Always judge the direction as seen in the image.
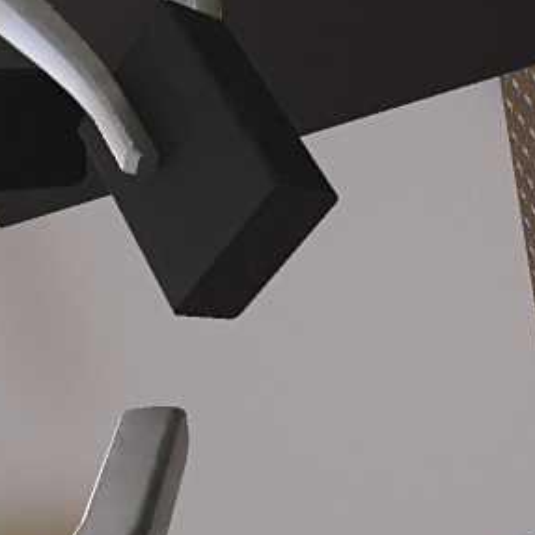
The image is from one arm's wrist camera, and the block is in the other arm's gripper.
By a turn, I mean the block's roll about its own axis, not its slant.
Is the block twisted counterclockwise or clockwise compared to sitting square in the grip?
Clockwise
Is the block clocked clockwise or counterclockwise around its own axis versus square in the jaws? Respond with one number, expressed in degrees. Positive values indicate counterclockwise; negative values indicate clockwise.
-19
